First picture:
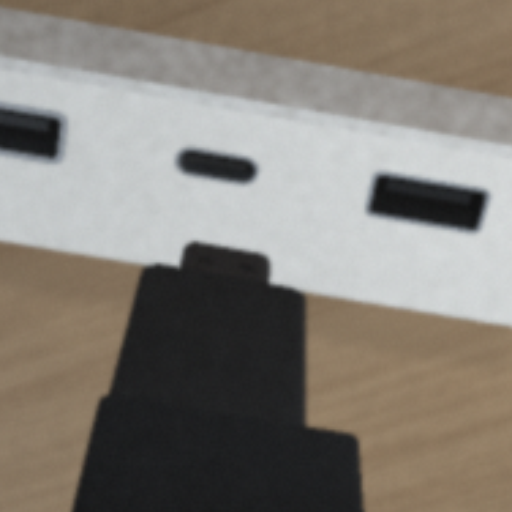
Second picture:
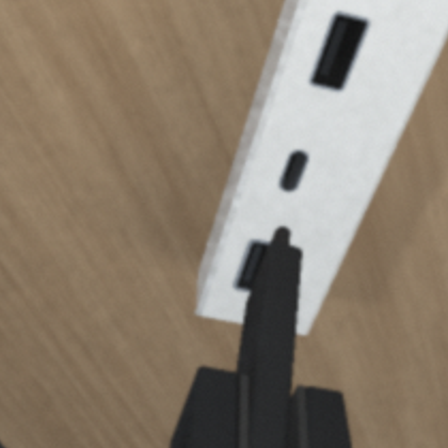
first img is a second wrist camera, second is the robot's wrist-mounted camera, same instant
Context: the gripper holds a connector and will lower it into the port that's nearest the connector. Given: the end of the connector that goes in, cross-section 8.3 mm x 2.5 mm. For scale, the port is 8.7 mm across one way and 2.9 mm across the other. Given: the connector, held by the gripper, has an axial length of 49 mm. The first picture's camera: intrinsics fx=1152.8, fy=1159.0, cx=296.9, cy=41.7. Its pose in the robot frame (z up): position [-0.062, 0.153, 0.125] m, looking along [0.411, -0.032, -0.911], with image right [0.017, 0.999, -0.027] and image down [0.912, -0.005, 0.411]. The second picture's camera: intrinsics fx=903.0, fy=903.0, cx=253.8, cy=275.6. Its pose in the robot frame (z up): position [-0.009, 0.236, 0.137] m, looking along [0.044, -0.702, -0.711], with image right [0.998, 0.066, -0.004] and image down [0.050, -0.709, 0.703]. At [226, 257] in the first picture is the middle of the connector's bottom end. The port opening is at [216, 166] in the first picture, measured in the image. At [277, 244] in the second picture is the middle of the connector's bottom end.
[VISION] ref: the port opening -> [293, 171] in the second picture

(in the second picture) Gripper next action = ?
Swing the connector's back end 5° to the right, pivoting on its tip. Move the connector 3.1 mm to the right and 3.5 mm further from the camera. Then push it straight in.

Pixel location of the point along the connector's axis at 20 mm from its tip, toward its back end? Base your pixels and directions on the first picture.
[209, 390]

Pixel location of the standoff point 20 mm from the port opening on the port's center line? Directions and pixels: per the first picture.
[198, 272]

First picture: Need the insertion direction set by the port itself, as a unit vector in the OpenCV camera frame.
[0.03, -0.41, 0.91]

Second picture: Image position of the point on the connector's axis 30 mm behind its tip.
[259, 397]

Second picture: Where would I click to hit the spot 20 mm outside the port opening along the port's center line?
[297, 250]

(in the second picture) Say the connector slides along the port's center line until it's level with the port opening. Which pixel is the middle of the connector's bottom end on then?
[275, 155]

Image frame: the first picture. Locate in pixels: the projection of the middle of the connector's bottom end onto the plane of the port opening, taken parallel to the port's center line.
[243, 138]
